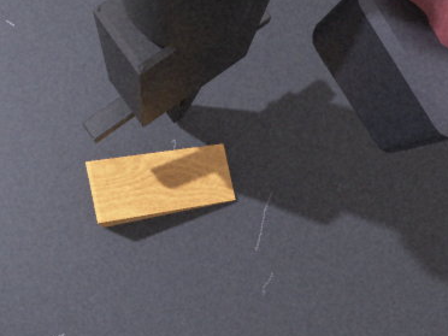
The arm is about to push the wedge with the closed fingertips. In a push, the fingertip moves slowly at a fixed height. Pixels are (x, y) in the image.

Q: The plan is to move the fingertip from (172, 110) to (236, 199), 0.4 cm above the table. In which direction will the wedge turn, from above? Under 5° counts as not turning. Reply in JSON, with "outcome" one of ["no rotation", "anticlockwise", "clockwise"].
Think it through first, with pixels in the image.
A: In the image, it goes mostly down.
The center of mass is at (145, 187).
The push's line passes right of the center of mass.
Pushing down, right of the center of mass, turns it clockwise.
Answer: {"outcome": "clockwise"}
